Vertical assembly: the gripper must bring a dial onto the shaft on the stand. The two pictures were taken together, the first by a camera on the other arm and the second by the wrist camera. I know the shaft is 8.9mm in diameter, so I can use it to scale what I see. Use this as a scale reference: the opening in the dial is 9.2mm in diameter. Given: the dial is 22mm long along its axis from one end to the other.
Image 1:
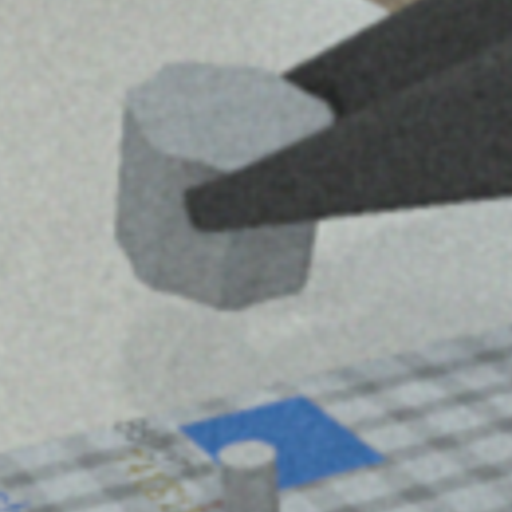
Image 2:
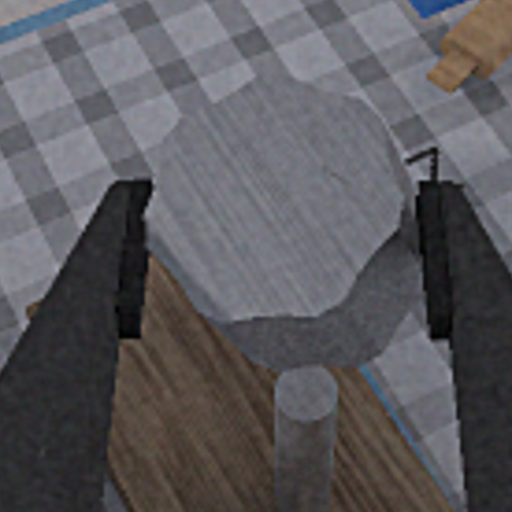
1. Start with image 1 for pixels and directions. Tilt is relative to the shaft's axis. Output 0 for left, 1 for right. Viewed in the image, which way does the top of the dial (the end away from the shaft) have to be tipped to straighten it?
0
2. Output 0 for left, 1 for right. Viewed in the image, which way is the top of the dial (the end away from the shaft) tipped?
1
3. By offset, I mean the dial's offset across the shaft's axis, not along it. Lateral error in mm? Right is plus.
-2 mm
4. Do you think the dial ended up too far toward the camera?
No
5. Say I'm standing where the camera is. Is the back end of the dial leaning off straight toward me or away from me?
Toward
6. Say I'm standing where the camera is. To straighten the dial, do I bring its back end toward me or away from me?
Away
